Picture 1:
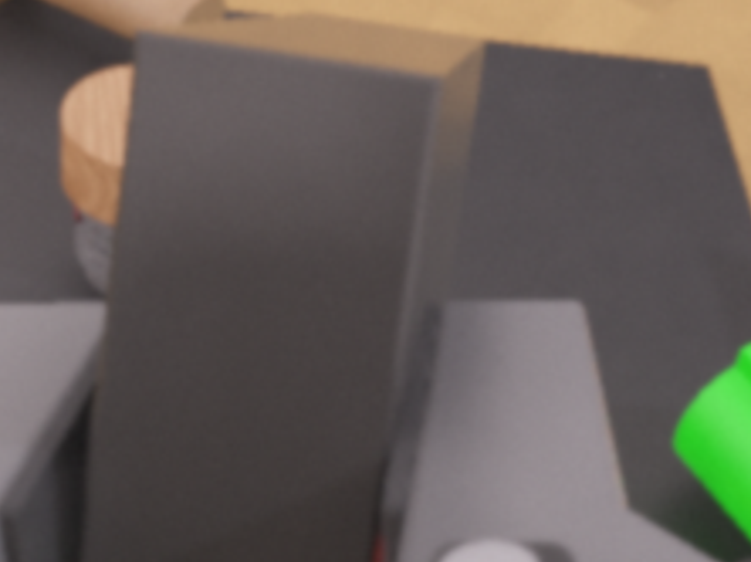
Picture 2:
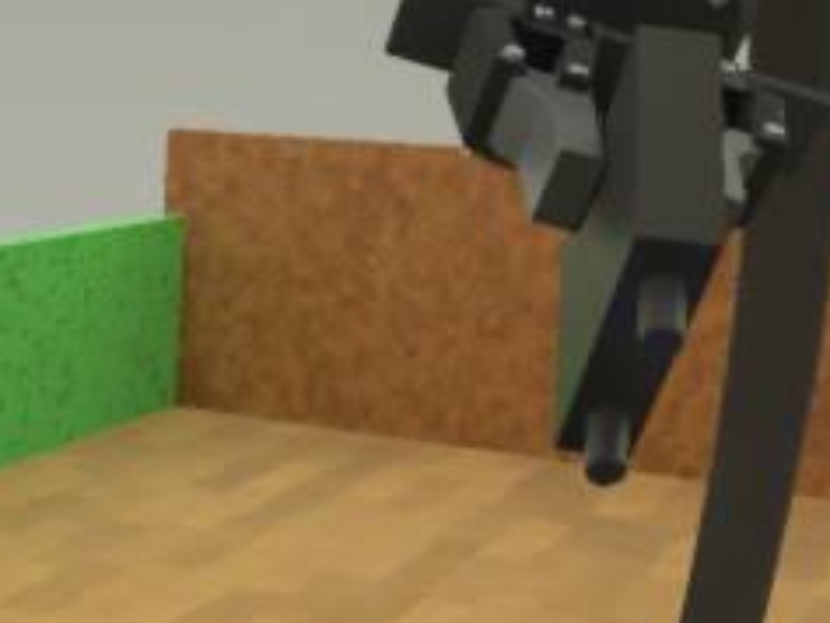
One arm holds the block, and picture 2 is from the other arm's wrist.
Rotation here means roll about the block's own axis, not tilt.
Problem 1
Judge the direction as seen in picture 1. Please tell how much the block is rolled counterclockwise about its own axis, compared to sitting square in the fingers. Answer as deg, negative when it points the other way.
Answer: -9
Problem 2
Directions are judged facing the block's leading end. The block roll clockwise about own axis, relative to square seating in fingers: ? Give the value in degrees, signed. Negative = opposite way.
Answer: -9
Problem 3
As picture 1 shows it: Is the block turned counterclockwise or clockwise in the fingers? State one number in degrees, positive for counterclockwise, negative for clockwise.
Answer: -9
